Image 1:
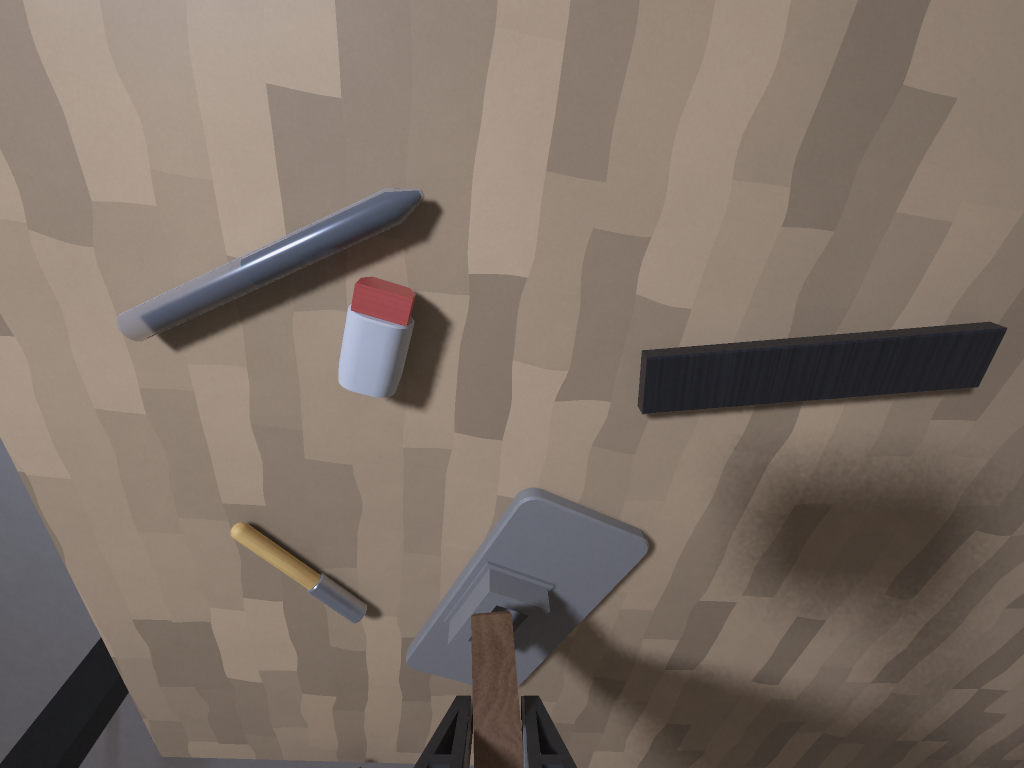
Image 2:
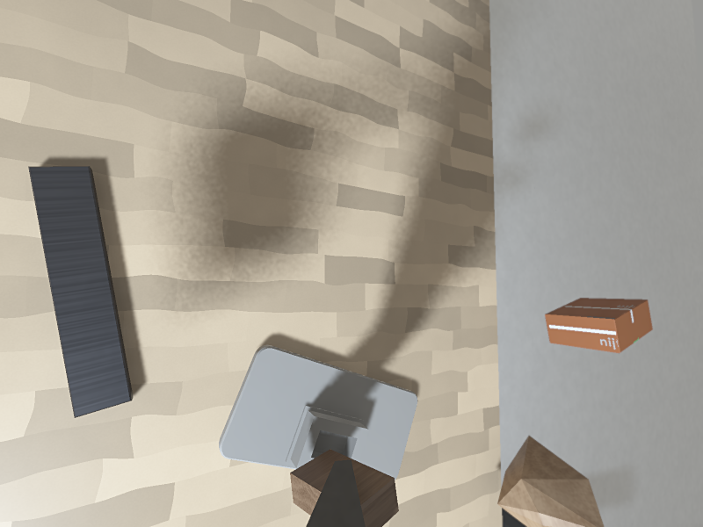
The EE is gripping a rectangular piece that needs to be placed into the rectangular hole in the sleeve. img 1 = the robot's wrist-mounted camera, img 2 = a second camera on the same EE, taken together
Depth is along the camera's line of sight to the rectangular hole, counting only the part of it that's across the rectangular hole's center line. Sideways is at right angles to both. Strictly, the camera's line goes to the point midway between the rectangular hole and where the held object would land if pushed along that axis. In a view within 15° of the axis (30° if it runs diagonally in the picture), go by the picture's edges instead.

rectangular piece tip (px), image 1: (491, 624)
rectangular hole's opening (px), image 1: (497, 628)
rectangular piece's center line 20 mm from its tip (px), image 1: (494, 685)
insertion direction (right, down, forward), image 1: [-0.03, -0.48, 0.88]
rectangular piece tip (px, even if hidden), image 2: (311, 473)
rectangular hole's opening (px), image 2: (335, 447)
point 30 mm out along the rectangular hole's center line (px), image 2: (360, 473)
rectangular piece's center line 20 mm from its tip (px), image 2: (335, 487)
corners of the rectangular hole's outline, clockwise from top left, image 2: (320, 430), (357, 438), (349, 464), (310, 457)
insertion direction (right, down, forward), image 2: [-0.48, 0.07, 0.88]
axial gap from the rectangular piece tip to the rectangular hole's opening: 0.0107 m
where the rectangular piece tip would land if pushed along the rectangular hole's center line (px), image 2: (304, 463)
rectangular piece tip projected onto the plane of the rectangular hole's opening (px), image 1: (491, 598)
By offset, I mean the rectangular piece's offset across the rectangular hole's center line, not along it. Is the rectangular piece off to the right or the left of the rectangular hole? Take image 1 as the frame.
It's off to the left.
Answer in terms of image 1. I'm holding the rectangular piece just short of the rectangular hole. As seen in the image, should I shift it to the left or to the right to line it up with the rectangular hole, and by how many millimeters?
To the right, 2.4 mm
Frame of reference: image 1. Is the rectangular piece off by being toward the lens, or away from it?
Toward the lens, 19.3 mm.
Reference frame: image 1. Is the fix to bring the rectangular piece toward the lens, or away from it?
Away from the lens, 19.3 mm.
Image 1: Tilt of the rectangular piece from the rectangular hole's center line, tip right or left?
left
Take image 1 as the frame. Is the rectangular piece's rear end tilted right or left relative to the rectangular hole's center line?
right
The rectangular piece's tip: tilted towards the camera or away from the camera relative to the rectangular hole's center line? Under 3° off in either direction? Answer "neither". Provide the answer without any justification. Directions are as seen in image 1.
towards
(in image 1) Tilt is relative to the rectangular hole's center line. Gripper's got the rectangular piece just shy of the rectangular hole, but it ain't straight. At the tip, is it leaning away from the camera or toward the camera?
Toward
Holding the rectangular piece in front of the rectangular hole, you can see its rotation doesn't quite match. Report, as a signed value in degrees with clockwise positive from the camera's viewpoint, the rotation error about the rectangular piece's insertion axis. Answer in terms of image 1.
-28 degrees
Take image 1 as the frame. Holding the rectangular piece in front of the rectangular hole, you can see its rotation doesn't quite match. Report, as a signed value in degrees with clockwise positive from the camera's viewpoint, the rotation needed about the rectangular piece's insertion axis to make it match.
+28 degrees
